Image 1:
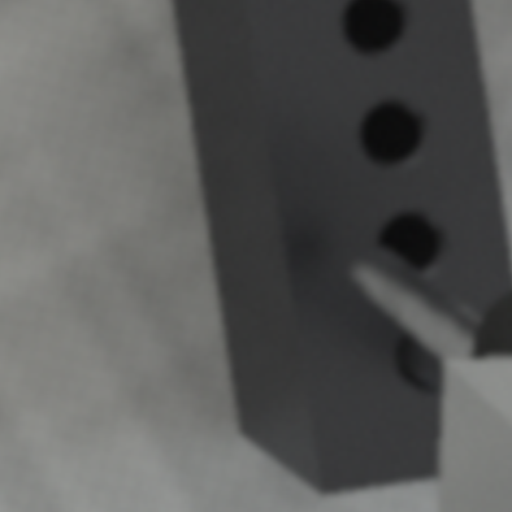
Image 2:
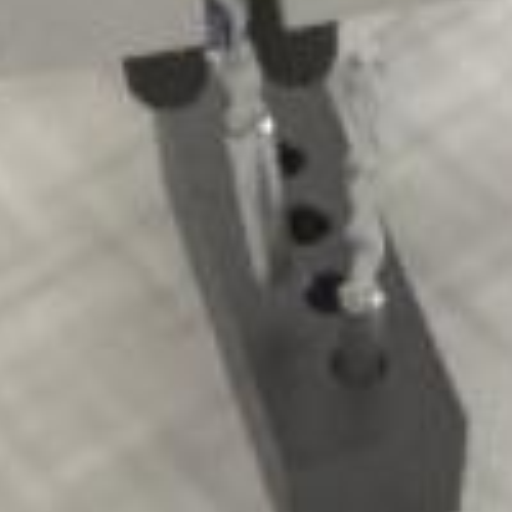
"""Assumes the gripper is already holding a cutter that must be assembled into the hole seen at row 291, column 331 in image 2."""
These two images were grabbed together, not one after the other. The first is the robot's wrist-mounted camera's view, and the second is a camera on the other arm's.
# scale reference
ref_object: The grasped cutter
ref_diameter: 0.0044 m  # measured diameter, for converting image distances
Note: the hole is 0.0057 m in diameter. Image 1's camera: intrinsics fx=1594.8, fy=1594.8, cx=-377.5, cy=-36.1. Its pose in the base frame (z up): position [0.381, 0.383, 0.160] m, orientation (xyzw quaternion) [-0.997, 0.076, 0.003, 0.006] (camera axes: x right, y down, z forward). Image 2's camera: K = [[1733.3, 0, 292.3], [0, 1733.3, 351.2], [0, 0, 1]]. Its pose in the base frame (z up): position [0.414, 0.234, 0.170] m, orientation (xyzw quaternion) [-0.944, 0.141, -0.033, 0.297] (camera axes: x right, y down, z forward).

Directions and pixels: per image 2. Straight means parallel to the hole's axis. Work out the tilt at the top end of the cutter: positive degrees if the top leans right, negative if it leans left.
-3°
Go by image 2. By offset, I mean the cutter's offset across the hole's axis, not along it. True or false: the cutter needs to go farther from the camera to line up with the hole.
True
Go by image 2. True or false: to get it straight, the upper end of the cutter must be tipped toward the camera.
False
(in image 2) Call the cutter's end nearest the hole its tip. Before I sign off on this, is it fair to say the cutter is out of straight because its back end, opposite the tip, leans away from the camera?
No
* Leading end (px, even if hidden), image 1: [373, 270]
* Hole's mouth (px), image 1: [412, 246]
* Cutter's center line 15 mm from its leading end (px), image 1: [445, 326]
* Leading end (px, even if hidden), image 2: [274, 271]
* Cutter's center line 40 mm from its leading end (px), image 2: [235, 53]
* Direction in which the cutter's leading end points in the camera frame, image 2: [0.08, 0.46, 0.89]
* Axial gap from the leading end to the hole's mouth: 0.6 cm
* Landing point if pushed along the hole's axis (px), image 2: [275, 305]
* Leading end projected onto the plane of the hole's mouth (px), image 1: [341, 257]
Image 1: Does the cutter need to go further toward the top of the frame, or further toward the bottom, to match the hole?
Further toward the top
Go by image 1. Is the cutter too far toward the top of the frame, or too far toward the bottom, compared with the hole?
Too far toward the bottom
